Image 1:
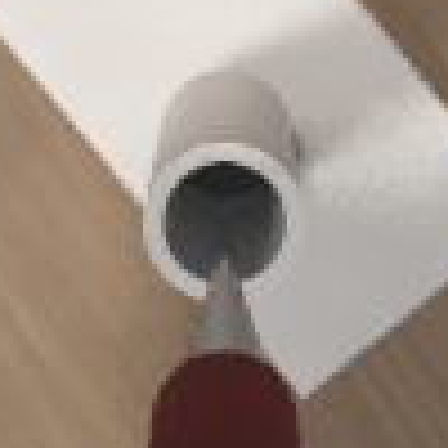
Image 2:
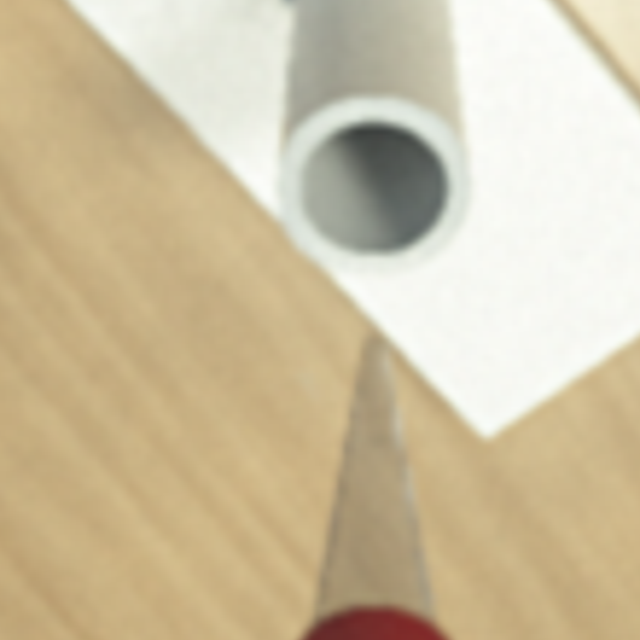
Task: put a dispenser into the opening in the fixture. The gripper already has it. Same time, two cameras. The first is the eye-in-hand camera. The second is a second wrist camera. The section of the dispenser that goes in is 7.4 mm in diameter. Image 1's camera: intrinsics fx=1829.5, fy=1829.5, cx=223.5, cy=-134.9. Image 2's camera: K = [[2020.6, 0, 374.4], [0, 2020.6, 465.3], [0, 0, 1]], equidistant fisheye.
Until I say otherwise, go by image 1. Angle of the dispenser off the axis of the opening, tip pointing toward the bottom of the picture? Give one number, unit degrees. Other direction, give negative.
0
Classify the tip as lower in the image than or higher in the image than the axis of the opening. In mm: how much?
Higher, 1.7 mm
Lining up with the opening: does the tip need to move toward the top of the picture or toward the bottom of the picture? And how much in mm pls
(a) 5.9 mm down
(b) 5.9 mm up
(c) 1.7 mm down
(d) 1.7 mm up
c
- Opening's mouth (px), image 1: (224, 223)
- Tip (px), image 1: (224, 266)
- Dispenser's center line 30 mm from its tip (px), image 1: (224, 392)
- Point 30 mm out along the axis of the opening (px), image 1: (223, 320)
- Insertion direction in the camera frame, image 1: [0.00, -0.06, 1.00]
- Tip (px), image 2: (374, 342)
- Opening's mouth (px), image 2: (374, 189)
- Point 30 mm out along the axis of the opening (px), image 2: (375, 390)
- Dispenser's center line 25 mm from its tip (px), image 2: (374, 557)
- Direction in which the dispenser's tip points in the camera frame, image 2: [0.00, -0.54, 0.84]
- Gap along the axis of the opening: 20.8 mm
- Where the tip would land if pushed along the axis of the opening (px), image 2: (373, 209)
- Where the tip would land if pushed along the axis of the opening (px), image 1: (225, 204)
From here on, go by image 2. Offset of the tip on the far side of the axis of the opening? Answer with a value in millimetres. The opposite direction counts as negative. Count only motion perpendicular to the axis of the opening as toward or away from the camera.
1.7
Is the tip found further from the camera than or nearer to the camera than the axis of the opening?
Further
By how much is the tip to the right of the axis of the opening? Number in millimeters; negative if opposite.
-0.1
